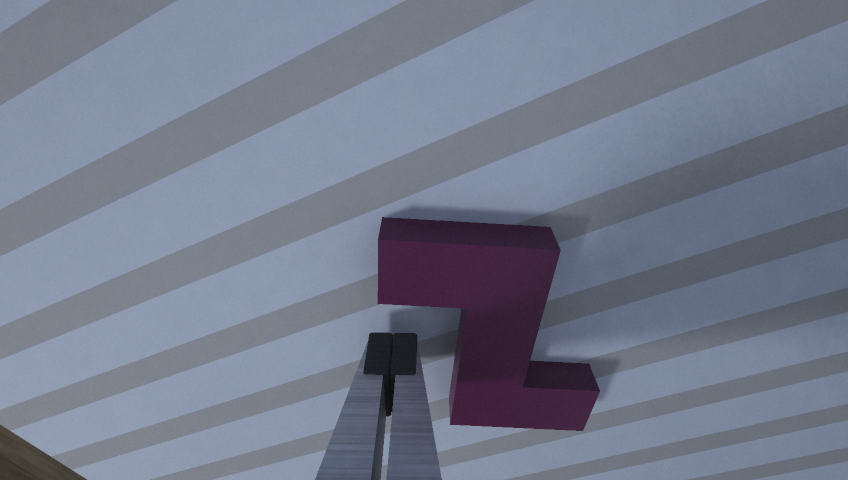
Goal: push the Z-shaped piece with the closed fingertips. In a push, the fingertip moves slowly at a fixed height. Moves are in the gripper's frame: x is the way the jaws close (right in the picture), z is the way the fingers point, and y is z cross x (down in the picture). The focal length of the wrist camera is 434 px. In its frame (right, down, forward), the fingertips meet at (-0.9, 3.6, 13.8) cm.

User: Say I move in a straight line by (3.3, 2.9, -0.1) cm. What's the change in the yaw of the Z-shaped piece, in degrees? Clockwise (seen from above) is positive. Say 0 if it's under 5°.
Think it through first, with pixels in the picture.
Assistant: The push goes from (394, 354) to (491, 413).
In the picture, it goes mostly right.
The center of mass is at (494, 336).
The push's line passes below the center of mass.
Pushing right, below the center of mass, turns it counterclockwise.
Answer: -23

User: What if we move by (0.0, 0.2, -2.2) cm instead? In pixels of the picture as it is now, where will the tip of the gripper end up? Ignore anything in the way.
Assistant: (389, 421)

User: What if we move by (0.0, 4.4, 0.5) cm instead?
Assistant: (399, 421)

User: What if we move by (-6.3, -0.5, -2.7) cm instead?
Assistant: (146, 418)
